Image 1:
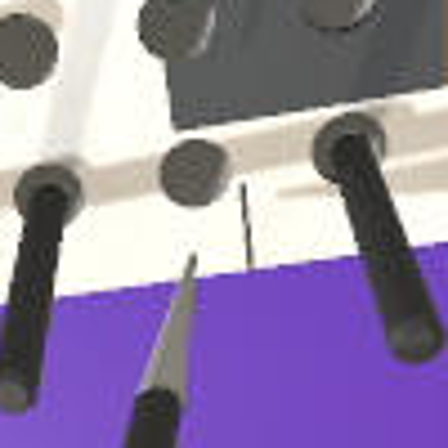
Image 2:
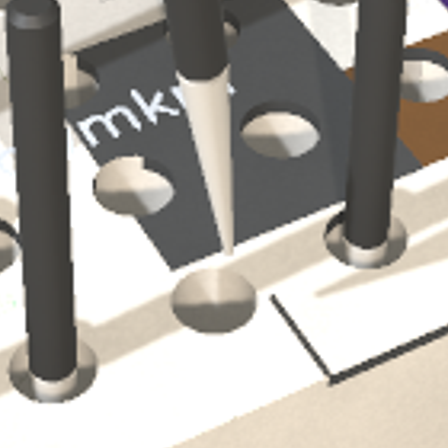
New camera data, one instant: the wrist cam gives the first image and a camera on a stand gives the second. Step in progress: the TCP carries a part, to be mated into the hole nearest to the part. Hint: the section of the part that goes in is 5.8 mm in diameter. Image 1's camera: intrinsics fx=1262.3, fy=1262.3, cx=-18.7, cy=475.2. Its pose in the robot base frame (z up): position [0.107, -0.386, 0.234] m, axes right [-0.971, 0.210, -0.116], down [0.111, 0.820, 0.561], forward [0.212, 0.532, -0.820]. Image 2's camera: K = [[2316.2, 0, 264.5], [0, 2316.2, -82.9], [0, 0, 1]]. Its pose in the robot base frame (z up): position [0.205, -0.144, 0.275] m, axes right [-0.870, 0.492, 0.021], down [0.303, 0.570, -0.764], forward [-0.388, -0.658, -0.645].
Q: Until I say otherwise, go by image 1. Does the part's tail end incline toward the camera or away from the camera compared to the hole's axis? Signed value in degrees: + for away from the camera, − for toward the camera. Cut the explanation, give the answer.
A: 5
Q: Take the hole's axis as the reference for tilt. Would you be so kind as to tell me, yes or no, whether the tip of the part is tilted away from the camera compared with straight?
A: No
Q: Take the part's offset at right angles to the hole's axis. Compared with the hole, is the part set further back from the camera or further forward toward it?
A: Further back
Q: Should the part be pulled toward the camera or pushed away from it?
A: pulled
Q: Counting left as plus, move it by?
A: -1 mm
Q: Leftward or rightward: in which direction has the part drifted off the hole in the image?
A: Leftward
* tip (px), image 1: [193, 256]
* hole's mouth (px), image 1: [195, 173]
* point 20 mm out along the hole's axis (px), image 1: [198, 226]
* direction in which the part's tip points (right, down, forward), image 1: [0.24, -0.63, 0.74]
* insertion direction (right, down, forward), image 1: [0.12, -0.56, 0.82]
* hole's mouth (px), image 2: [214, 300]
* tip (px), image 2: [229, 251]
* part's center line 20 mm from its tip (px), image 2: [214, 153]
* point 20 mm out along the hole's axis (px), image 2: [215, 193]
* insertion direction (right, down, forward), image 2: [-0.02, 0.76, 0.65]
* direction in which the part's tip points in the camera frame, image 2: [0.07, 0.67, 0.74]
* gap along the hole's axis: 16 mm
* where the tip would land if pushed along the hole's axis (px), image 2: [227, 337]
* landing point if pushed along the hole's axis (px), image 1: [190, 212]
